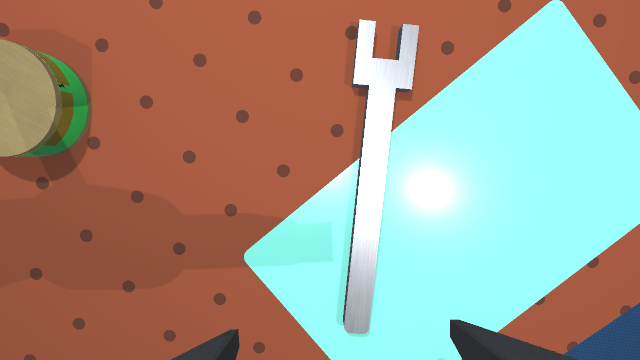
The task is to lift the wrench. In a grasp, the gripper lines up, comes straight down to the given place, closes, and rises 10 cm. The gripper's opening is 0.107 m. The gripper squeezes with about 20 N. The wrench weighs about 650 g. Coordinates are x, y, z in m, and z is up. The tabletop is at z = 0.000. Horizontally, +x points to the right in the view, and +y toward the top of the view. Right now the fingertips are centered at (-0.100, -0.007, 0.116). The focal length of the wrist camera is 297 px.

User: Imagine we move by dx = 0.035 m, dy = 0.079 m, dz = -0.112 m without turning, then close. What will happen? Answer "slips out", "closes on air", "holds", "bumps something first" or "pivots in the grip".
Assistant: holds

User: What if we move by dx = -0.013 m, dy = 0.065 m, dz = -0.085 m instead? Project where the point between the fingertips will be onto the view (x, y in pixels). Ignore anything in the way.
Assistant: (318, 187)
